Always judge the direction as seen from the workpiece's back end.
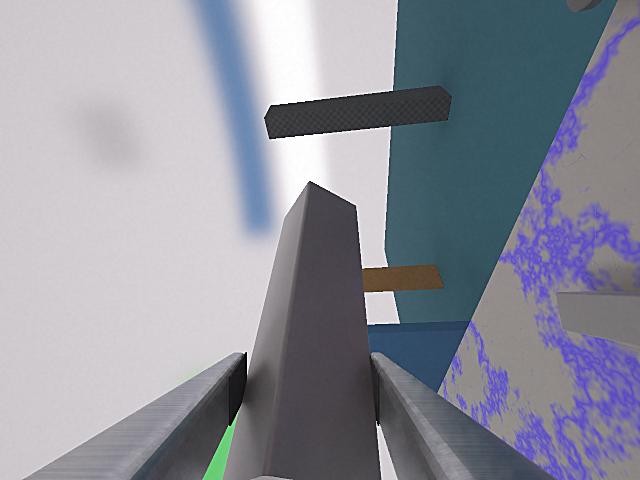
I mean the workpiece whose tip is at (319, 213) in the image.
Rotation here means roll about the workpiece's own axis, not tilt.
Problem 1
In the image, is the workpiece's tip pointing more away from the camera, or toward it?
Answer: Away
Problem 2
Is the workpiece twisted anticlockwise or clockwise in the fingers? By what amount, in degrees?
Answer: Clockwise, 31 deg
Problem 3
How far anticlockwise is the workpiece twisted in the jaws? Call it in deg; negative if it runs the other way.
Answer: -31
